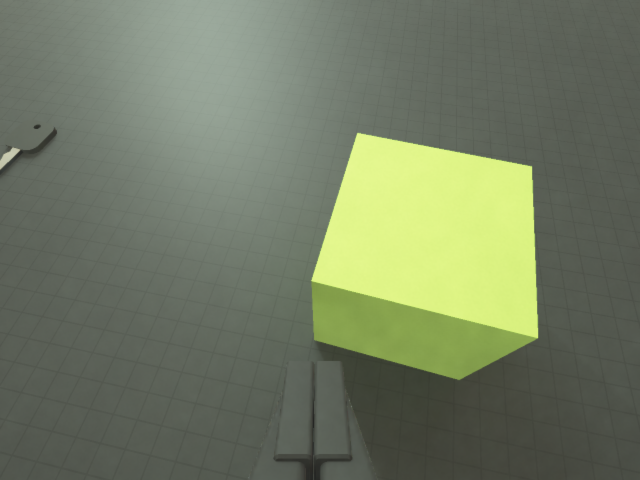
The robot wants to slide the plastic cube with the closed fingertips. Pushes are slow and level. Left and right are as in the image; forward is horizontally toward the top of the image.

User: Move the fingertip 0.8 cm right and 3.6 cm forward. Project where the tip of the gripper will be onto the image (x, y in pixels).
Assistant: (338, 259)

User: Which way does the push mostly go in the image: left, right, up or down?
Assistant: up

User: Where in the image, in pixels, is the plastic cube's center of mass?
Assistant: (410, 262)

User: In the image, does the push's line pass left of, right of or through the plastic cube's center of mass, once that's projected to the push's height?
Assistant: Left of it

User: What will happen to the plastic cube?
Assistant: It slides, and turns clockwise by about 15° (seen from above).

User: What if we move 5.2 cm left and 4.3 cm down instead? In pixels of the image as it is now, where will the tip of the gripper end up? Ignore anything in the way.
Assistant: (176, 396)
